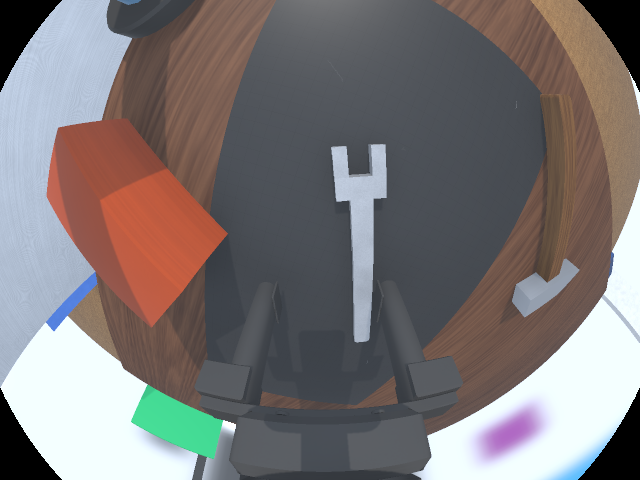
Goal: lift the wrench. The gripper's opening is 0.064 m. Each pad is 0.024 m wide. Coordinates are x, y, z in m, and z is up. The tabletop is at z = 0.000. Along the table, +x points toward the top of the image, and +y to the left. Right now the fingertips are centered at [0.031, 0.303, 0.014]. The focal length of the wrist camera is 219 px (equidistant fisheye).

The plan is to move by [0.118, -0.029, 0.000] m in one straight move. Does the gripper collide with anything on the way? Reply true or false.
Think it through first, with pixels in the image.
Path of the gripper's tip: [327, 295] to [388, 102]
Height above the table: 0.014 m to 0.014 m
Nothing is in the way.
Answer: false
